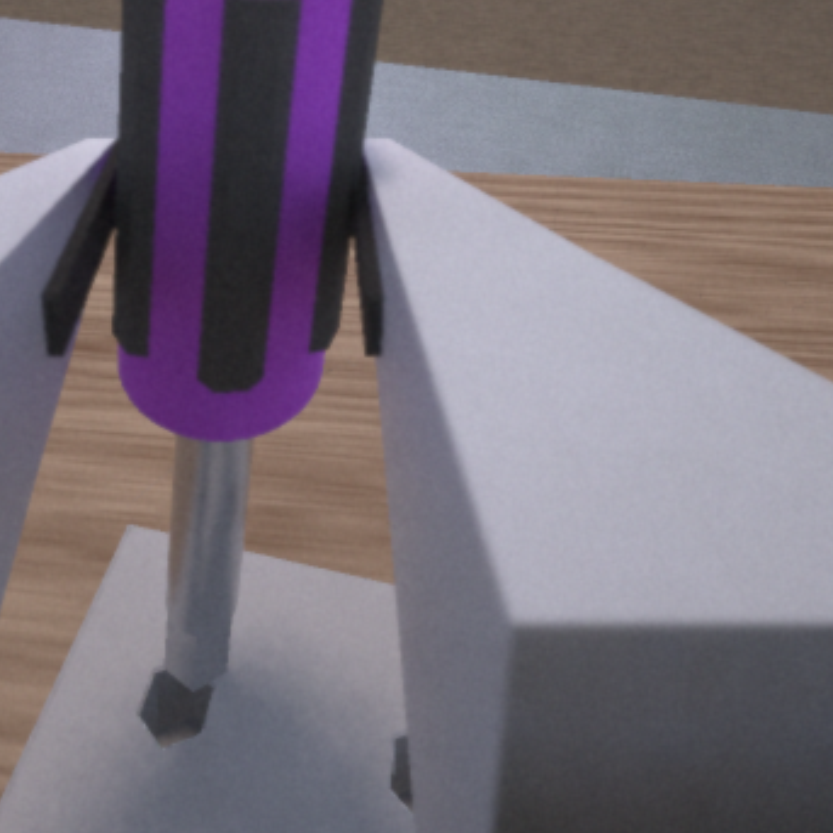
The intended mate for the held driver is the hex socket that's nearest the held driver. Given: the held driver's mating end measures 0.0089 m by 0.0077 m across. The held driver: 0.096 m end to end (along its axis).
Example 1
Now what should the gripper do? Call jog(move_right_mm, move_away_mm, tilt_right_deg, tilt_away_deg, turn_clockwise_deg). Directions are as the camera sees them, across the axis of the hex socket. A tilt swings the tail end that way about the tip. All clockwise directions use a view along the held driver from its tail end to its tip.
jog(-3.0, -1.1, -6, 3, 13)
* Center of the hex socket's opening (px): (176, 700)
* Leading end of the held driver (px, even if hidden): (197, 652)
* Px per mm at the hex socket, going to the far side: 9.4
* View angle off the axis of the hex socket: 31 deg
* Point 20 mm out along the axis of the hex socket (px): (166, 580)
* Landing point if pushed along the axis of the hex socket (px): (199, 683)
